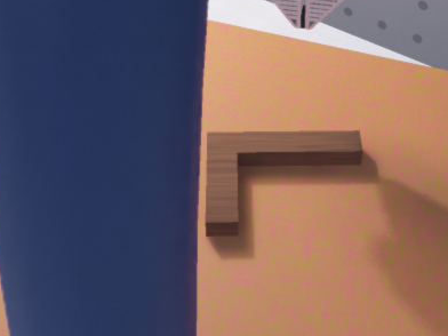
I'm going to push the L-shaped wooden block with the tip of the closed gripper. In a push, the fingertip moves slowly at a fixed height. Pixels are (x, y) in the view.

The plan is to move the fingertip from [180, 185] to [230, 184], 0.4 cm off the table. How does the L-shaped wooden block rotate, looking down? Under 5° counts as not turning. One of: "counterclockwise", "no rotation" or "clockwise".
counterclockwise
